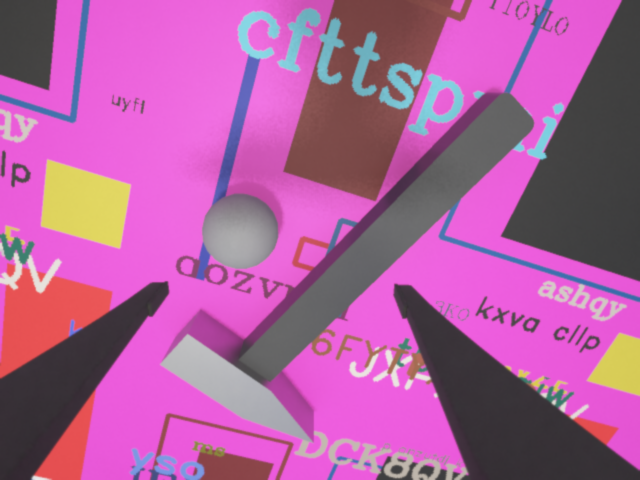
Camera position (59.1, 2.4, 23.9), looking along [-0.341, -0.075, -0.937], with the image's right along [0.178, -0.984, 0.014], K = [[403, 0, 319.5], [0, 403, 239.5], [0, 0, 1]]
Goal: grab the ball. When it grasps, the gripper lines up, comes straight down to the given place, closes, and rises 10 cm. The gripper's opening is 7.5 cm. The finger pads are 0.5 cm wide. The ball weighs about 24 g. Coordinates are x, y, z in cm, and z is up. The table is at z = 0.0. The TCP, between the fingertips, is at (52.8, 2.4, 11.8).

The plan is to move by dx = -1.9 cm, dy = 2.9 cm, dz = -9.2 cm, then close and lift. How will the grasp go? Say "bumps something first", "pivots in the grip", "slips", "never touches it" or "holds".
holds

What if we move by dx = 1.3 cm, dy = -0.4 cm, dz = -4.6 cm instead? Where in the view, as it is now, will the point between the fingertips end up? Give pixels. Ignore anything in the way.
(302, 214)

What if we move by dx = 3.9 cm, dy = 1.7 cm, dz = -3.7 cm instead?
(259, 146)
